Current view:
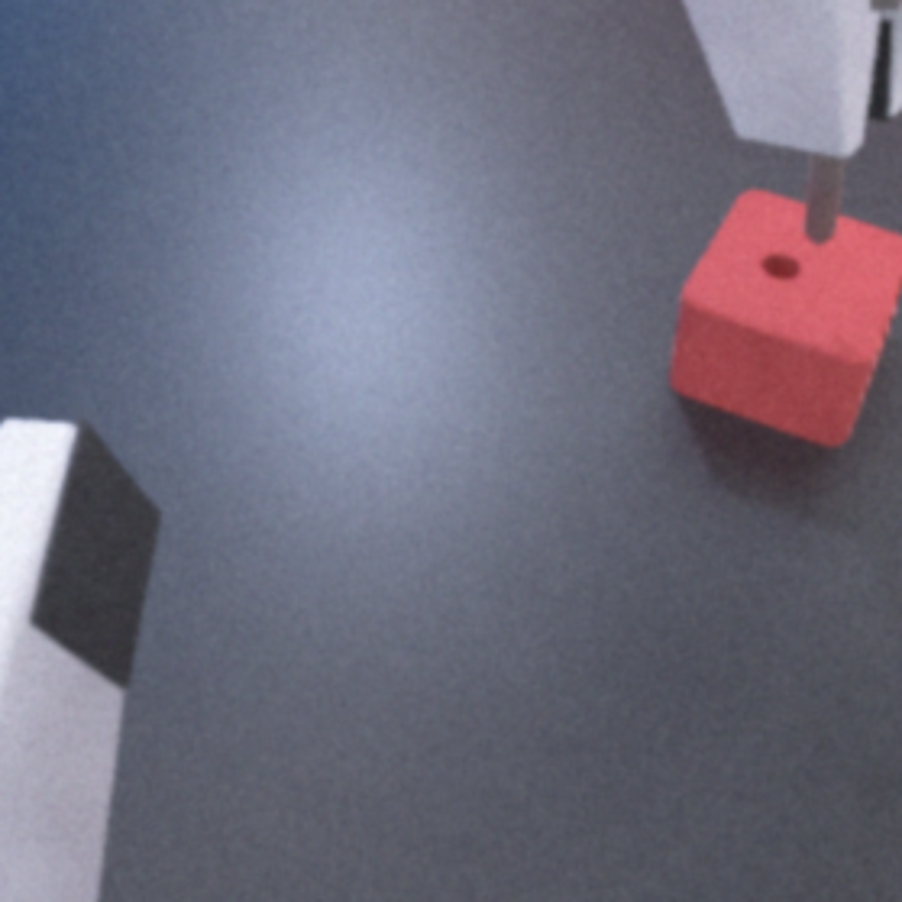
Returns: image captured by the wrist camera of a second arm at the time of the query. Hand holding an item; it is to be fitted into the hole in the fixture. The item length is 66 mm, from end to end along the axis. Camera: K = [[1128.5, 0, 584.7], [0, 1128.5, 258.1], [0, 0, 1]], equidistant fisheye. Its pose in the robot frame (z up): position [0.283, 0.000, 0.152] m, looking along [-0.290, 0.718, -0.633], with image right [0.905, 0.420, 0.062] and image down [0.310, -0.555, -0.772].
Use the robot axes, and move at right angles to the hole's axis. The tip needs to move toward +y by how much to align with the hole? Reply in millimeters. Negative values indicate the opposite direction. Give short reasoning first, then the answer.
Move to the right ≈ -5.5 mm, along [0.99, 0.15, 0.00]
Move away from the viewer ≈ 5.6 mm, along [-0.15, 0.99, 0.00]
y: -5.5 × 0.15 + 5.6 × 0.99 = 4.7 mm
Final answer: +4.7
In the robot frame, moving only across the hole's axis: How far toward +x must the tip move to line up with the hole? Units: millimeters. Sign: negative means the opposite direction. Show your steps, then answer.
Move to the right ≈ -5.5 mm, along [0.99, 0.15, 0.00]
Move away from the viewer ≈ 5.6 mm, along [-0.15, 0.99, 0.00]
x: -5.5 × 0.99 + 5.6 × -0.15 = -6.3 mm
Final answer: -6.3
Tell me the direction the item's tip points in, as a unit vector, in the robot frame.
[0.04, 0.24, -0.97]
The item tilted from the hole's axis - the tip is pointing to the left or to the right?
Right
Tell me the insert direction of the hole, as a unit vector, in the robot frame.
[0.00, 0.00, -1.00]
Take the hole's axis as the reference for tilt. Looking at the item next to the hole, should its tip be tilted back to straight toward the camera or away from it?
Its tip should be tilted back toward the camera.
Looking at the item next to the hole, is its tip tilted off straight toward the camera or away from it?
Its tip is tilted off away from the camera.
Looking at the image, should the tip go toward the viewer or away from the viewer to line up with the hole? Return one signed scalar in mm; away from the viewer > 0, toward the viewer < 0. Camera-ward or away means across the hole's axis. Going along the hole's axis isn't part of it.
+5.6
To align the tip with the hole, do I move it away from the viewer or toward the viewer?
Away
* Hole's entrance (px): [781, 266]
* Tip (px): [818, 241]
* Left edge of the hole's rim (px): [761, 261]
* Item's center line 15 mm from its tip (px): [825, 183]
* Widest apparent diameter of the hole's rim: 40 px
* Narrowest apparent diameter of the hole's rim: 25 px
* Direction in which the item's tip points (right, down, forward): [0.08, 0.63, 0.77]
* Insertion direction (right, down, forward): [-0.06, 0.77, 0.63]
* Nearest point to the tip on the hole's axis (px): [792, 216]
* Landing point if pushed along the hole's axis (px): [806, 291]
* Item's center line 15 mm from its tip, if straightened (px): [834, 171]
